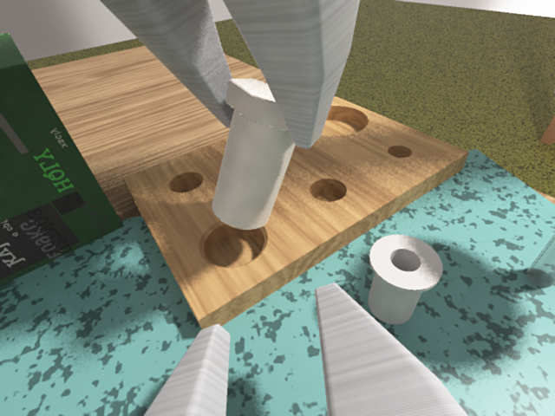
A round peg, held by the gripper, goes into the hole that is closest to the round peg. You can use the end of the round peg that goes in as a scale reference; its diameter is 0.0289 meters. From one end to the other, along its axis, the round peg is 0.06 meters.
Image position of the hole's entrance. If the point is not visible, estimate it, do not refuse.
(233,240)
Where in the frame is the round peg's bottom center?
(240,214)
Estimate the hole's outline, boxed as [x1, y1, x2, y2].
[202, 218, 263, 265]
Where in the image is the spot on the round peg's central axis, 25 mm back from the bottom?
(252,170)
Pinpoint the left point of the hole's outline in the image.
(202,247)
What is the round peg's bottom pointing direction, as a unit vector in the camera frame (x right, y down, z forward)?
[-0.31, 0.81, 0.50]
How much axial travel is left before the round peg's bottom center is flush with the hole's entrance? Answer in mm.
13.4 mm
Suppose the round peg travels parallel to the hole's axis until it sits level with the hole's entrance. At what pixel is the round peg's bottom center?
(244,232)
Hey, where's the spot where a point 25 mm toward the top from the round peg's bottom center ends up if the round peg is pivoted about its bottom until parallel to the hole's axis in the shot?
(231,173)
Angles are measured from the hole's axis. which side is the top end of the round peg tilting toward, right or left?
right
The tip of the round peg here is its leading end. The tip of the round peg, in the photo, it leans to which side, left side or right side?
left
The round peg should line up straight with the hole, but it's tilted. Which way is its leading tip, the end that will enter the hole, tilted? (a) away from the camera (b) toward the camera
b
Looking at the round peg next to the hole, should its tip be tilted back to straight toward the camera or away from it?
Its tip should be tilted back away from the camera.
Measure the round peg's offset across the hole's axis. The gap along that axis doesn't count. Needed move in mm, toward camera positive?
3.8 mm
